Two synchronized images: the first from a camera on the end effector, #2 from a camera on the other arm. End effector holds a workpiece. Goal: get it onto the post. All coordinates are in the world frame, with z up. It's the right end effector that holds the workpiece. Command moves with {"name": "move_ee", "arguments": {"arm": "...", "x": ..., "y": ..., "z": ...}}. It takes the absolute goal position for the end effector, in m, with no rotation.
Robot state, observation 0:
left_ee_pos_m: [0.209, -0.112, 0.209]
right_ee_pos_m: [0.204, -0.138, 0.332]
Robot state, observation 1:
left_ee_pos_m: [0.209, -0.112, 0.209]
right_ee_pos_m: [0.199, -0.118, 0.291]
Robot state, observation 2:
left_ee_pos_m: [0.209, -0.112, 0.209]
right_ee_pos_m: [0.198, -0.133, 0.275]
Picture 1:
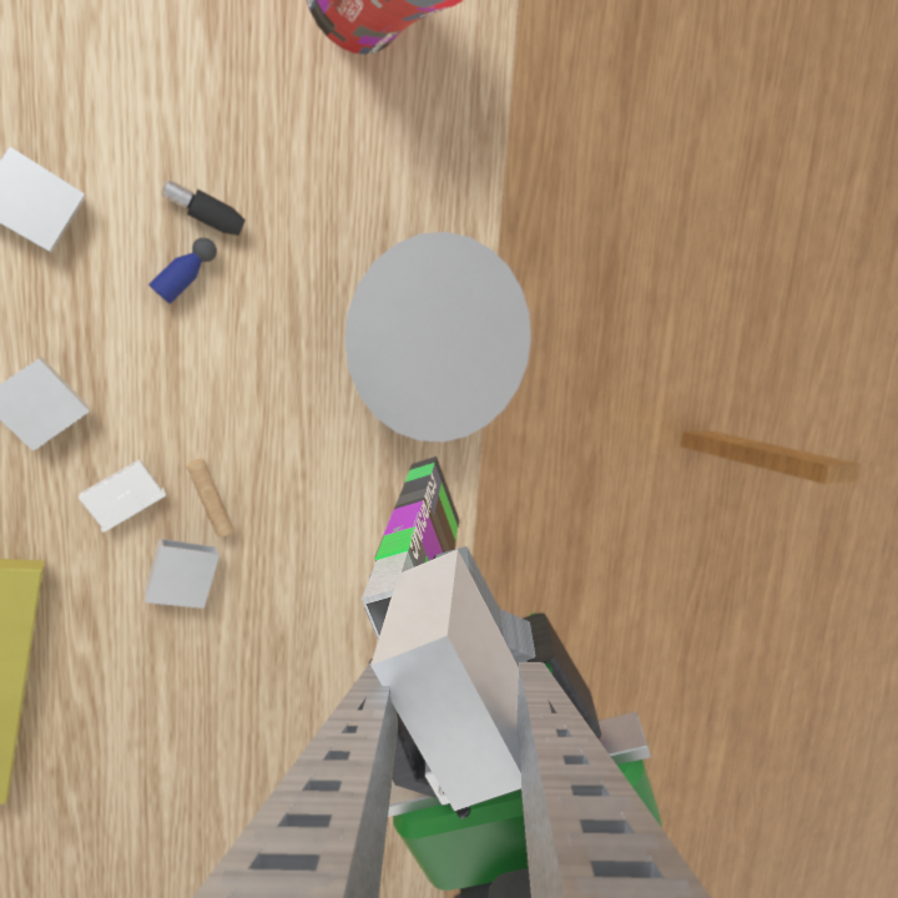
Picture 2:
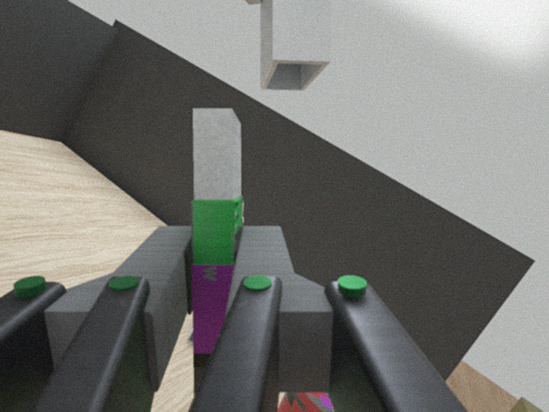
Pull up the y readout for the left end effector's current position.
-0.112 m
